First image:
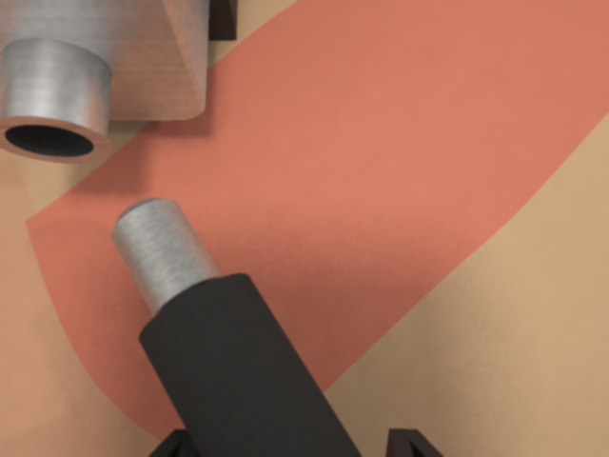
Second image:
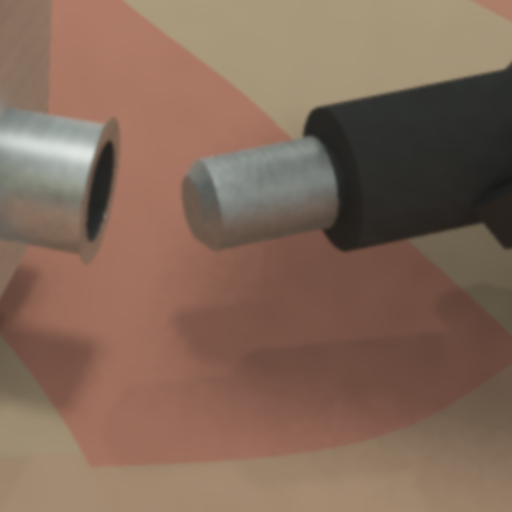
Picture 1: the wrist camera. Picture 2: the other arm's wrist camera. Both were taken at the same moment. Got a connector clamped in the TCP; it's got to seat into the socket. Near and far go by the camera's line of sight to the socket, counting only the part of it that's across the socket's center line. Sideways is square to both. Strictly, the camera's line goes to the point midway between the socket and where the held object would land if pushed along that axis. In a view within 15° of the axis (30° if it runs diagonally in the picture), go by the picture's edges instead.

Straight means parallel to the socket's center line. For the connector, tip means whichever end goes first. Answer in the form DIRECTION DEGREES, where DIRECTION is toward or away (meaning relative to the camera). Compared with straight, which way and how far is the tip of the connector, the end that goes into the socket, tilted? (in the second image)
toward 25

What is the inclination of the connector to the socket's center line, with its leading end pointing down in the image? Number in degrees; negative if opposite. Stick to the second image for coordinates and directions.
22

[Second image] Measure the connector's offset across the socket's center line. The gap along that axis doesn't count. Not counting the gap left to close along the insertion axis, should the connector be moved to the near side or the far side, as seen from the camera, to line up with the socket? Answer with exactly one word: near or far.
near

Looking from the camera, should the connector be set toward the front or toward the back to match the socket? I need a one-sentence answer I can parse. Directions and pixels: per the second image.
It should be set toward the front.
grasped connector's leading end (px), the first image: (140, 213)
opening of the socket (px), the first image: (50, 141)
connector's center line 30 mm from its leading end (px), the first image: (269, 434)
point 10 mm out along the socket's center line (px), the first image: (41, 226)
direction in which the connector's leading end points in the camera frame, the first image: [-0.54, -0.79, 0.29]
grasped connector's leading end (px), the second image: (192, 208)
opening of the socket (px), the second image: (100, 191)
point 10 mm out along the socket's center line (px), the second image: (209, 211)
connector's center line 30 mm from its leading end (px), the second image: (487, 147)
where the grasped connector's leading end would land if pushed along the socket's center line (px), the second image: (122, 195)
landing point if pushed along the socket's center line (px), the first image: (144, 160)
